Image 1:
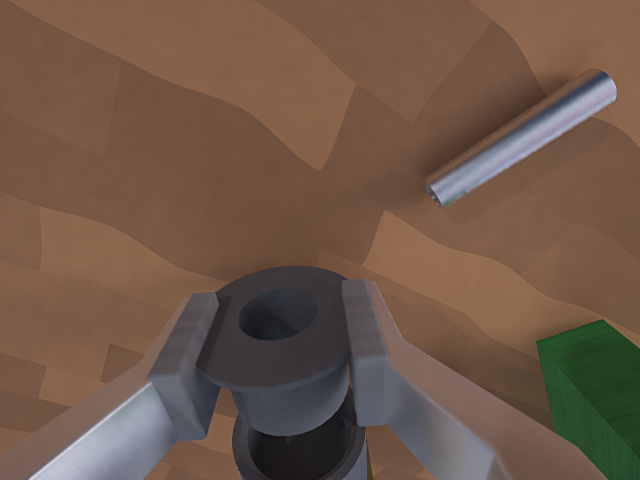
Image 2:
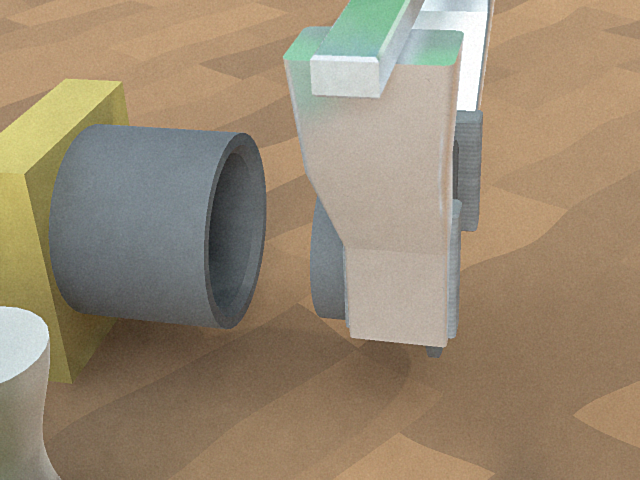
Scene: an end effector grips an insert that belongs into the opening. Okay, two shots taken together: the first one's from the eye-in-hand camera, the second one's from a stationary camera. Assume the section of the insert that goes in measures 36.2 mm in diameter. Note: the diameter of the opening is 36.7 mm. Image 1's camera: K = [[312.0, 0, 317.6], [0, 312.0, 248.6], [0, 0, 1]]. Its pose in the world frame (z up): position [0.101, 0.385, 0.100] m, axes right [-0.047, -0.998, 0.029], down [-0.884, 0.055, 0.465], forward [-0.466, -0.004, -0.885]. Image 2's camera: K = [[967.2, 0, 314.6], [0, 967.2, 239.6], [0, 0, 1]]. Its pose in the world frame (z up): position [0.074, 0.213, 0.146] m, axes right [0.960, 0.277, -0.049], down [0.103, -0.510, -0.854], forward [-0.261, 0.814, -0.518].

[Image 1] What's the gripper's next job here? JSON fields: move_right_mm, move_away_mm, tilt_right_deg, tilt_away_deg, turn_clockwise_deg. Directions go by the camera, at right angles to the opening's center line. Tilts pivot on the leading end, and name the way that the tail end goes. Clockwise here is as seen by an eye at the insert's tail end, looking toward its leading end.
{"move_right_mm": -0.2, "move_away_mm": 0.1, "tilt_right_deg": 0, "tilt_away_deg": 0, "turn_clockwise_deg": 0}
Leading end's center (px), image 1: (291, 379)
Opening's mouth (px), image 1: (298, 422)
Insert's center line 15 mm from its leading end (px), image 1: (284, 344)
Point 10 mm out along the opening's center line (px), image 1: (295, 403)
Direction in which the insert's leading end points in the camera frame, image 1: [0.09, 0.88, 0.47]
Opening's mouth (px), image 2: (238, 231)
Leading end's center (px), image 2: (328, 239)
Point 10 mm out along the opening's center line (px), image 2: (278, 234)
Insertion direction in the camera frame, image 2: [-0.97, -0.08, 0.23]
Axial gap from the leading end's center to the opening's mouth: 22 mm
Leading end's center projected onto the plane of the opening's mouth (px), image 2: (237, 231)
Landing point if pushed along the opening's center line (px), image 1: (299, 422)

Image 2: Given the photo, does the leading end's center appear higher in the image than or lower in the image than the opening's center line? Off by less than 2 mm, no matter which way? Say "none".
none
